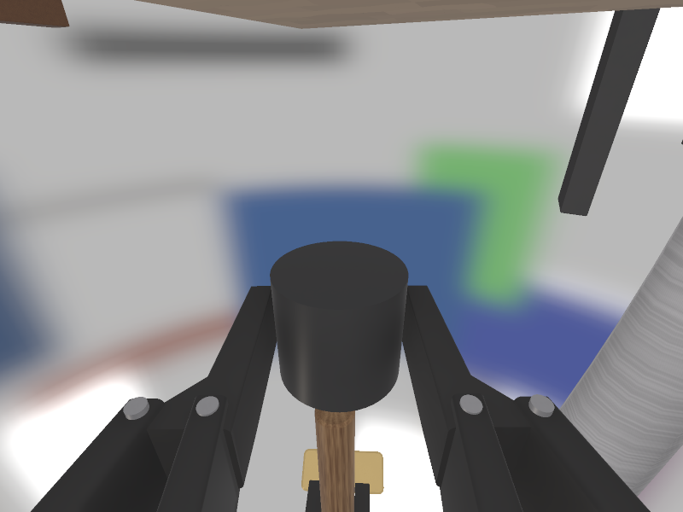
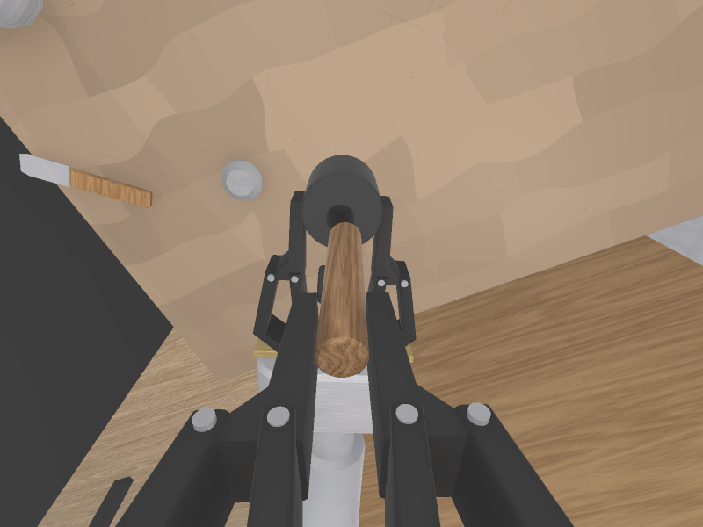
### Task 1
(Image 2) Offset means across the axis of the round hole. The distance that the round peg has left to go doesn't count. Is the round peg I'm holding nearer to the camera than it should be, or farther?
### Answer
It's farther than it should be.
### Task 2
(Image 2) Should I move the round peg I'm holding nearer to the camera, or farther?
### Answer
I should move it nearer.
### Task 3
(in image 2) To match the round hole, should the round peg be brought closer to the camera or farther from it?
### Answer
Closer
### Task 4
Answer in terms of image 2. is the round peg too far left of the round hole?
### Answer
no
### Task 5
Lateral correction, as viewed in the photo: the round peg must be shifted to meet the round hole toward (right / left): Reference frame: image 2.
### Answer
Left
